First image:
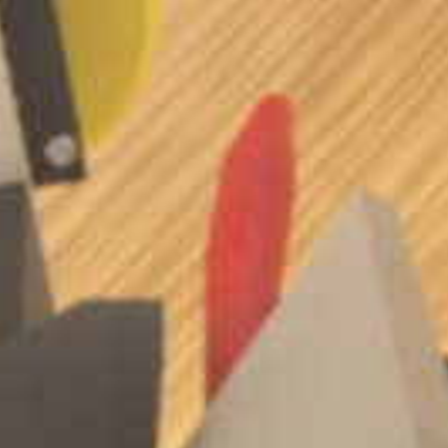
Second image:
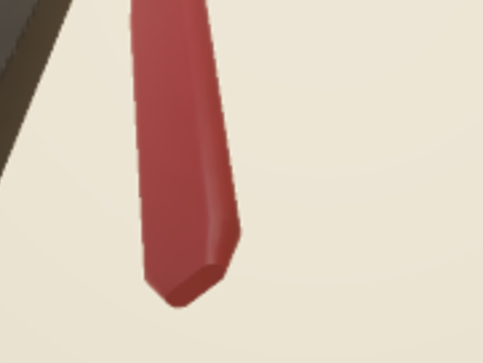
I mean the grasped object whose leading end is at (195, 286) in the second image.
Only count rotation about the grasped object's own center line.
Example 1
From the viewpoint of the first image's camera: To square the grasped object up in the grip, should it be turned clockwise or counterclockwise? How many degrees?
32° counterclockwise

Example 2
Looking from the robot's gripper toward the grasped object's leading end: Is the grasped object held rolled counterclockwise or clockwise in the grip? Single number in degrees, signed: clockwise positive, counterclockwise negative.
32
